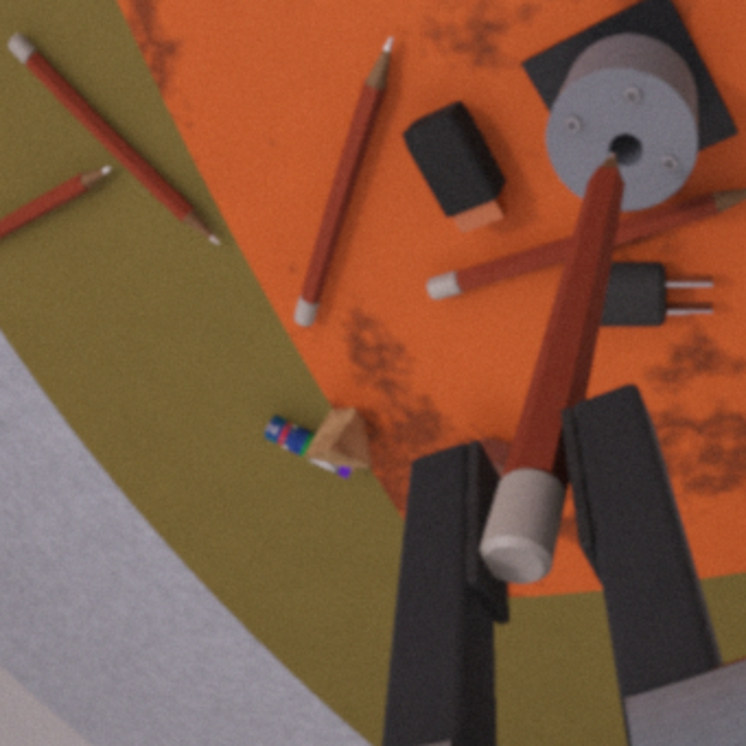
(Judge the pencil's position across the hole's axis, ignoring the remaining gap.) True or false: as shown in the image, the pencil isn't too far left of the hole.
False
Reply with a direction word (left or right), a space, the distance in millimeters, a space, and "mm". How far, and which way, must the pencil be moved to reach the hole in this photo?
right 3.5 mm
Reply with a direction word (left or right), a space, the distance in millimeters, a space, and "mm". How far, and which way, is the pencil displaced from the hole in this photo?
left 3.5 mm
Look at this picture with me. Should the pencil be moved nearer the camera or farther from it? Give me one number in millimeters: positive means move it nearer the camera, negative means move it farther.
-6.1 mm
